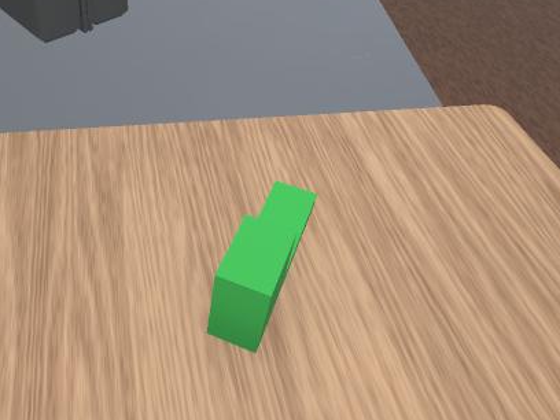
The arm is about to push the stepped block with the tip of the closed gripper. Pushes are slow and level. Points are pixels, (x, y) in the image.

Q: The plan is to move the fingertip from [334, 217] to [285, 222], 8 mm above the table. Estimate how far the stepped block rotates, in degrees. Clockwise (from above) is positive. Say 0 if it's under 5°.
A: -21
